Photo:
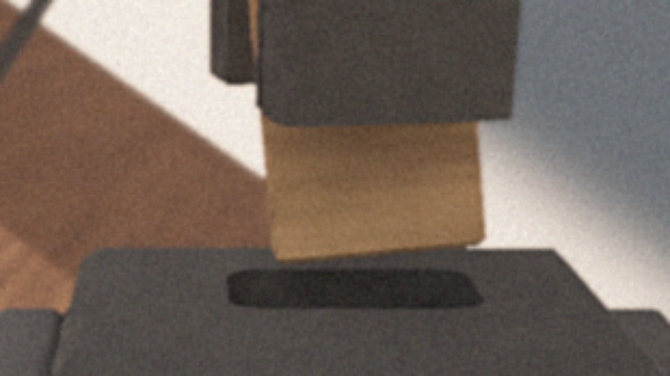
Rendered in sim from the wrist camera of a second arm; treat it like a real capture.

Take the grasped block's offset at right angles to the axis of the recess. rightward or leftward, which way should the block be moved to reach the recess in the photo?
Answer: leftward
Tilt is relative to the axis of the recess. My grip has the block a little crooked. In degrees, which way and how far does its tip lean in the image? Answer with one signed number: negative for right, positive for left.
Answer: -5°
